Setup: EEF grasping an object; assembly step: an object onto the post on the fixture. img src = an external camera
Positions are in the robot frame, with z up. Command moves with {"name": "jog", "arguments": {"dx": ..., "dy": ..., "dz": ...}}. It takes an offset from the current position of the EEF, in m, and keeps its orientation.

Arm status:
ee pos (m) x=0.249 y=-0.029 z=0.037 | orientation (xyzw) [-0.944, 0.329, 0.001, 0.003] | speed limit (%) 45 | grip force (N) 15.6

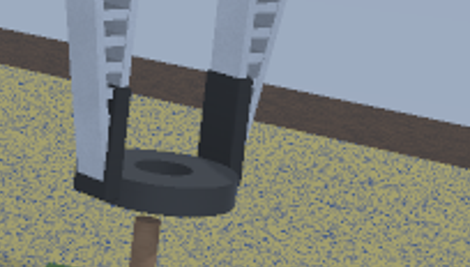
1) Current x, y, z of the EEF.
x=0.249 y=-0.029 z=0.037

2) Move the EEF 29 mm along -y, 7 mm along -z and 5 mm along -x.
{"name": "jog", "arguments": {"dx": -0.005, "dy": -0.029, "dz": -0.007}}
